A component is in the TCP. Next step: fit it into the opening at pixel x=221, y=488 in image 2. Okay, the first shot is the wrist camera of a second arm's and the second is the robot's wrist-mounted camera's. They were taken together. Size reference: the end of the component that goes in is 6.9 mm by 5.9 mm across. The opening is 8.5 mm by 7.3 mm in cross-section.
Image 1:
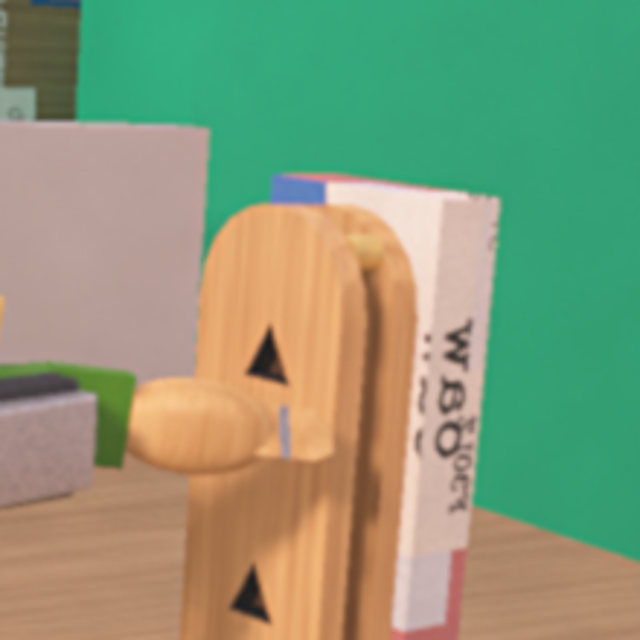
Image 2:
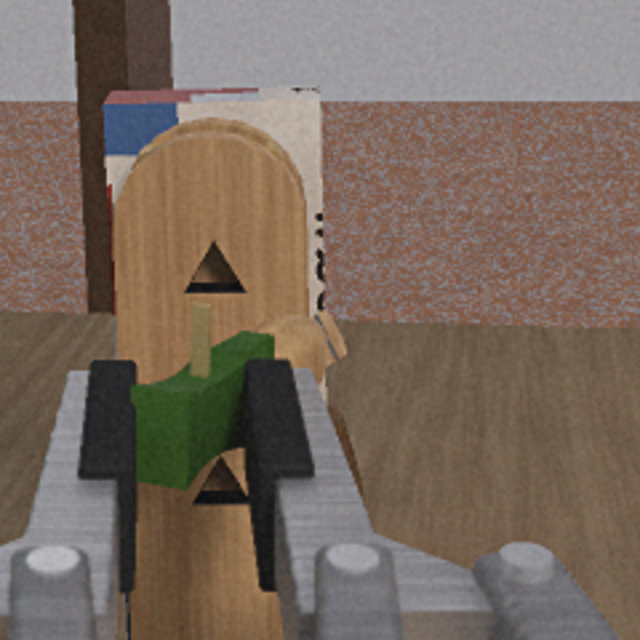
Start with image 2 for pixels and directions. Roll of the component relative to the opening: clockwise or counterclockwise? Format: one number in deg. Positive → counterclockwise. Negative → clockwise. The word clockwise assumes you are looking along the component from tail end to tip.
-2

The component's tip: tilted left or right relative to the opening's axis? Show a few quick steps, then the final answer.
Tip at (332, 332)
50 mm back along its center line: (181, 423)
If it were straight, that would be at (342, 481)
The difference has a component of 162.7 px left
At about 8.91 px/mm, that's 162.7 / 8.91 = 18.3 mm
Its tail end leans asin(18.3 / 50) = 21° that way, so its tip points right
So: right

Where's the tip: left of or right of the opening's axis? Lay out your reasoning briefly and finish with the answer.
Tip at (332, 332), opening at (221, 488)
Gap along the axis ≈ 3.7 mm
Pushed straight in, it lands at (331, 323)
Its miss has a component of 104.3 px right
Scale that way ≈ 6.82 px/mm
Offset = 104.3 / 6.82 = 15.3 mm
So: right

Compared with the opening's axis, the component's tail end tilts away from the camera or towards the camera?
towards

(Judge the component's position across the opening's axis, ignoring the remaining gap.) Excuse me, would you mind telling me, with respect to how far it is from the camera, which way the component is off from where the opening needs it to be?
Too near the camera

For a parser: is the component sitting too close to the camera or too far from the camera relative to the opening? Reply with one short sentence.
It is too close to the camera.

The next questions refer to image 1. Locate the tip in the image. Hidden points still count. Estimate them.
(329, 441)

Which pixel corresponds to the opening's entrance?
(251, 598)

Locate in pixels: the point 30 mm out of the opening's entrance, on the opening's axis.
(76, 629)

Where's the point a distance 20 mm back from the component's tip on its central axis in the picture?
(182, 426)

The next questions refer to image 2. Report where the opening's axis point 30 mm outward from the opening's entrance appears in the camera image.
(211, 587)

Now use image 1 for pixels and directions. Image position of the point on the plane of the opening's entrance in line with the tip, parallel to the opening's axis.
(350, 439)

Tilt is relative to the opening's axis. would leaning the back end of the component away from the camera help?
no

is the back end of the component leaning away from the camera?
yes
